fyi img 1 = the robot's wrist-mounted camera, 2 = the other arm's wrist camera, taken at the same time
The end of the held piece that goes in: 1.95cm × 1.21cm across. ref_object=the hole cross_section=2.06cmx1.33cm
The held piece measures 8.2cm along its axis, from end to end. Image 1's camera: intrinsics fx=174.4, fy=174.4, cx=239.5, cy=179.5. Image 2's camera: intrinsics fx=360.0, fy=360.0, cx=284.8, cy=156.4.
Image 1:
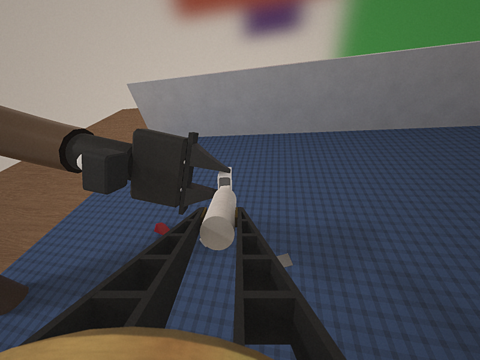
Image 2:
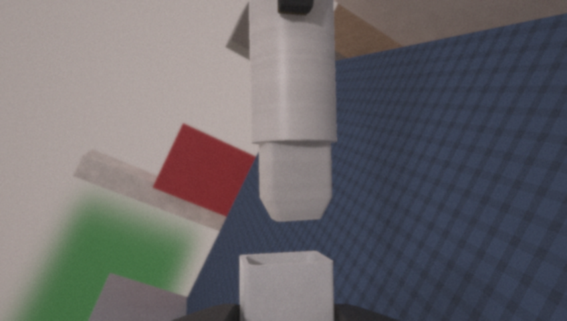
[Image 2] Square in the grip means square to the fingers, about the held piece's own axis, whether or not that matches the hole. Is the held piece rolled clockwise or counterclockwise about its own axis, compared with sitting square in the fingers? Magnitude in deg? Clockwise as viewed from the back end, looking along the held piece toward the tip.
Counterclockwise, 4°
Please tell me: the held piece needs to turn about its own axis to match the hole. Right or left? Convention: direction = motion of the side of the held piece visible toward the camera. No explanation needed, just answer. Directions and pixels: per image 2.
Left
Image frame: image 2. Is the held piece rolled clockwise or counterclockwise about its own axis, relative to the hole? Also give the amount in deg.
Counterclockwise, 4°
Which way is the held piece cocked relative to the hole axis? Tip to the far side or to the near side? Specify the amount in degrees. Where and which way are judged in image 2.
Far side, 3°
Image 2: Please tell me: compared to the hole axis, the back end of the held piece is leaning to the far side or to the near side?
Near side
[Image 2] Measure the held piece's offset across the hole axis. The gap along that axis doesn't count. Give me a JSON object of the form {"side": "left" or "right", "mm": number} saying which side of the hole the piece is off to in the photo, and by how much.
{"side": "right", "mm": 3.6}
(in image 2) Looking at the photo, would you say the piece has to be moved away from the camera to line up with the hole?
No
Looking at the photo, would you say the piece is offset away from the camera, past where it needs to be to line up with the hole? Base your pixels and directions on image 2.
Yes
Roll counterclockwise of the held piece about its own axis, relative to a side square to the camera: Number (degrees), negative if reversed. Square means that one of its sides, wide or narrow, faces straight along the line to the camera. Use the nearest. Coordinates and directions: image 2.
18
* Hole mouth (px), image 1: (224, 186)
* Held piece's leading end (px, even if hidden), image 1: (226, 192)
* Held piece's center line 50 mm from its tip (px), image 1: (222, 212)
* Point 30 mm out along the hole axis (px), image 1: (223, 195)
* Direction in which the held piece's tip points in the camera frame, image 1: [0.00, -0.26, 0.97]
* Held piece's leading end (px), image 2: (295, 218)
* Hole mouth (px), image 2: (284, 258)
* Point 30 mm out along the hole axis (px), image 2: (282, 151)
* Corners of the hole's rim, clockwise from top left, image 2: (244, 255), (312, 251), (326, 260), (249, 265)
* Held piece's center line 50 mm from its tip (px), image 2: (292, 47)
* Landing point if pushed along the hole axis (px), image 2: (296, 255)
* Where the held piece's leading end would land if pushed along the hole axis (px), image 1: (226, 189)
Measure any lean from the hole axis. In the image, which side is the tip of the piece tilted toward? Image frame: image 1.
Right
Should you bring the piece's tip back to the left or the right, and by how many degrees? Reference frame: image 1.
The left, 3°
